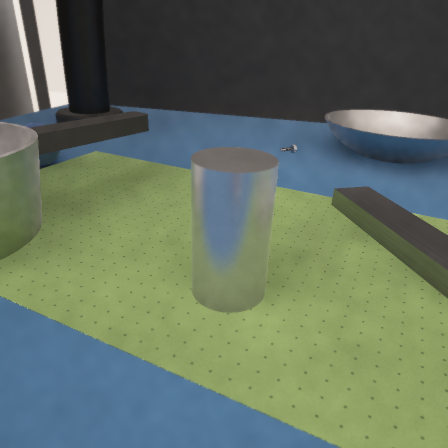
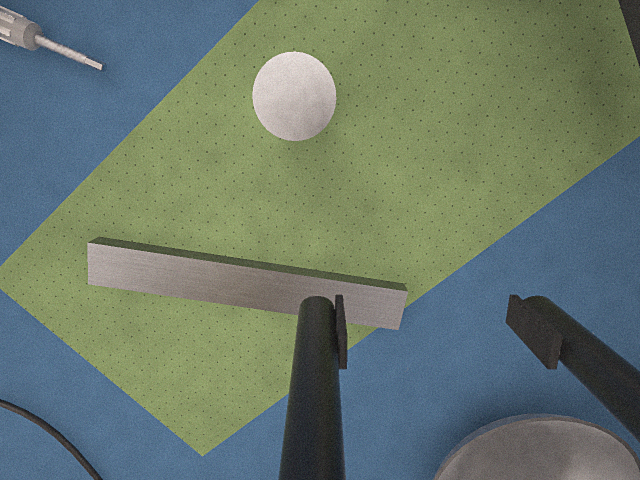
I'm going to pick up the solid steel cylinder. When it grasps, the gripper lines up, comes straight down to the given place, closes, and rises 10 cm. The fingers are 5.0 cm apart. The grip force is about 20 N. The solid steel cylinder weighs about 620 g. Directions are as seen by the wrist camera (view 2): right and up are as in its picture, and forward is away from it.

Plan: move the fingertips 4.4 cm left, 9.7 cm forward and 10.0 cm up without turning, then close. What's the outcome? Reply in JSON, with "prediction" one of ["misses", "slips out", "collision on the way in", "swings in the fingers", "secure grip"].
{"prediction": "secure grip"}
